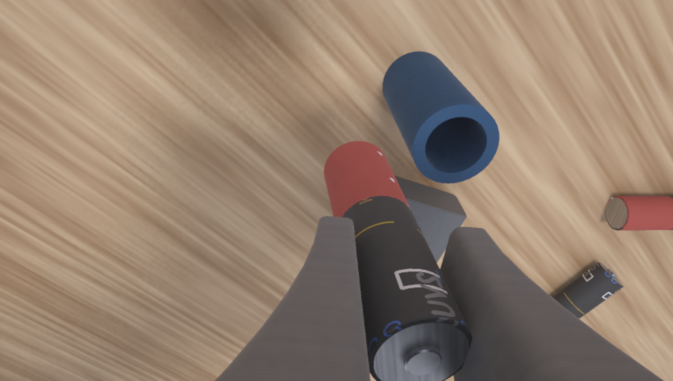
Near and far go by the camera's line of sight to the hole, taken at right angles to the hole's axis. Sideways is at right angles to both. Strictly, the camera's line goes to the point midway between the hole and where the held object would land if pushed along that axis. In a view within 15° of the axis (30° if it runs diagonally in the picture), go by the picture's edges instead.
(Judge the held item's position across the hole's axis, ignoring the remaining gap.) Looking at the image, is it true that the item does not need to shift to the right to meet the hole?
No
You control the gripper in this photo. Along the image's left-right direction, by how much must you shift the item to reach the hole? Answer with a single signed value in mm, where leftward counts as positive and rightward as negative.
-30.8 mm
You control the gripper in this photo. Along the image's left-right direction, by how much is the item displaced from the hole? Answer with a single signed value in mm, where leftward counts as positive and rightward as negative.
+30.8 mm
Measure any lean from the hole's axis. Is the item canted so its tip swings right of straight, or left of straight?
Left
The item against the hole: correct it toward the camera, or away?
away
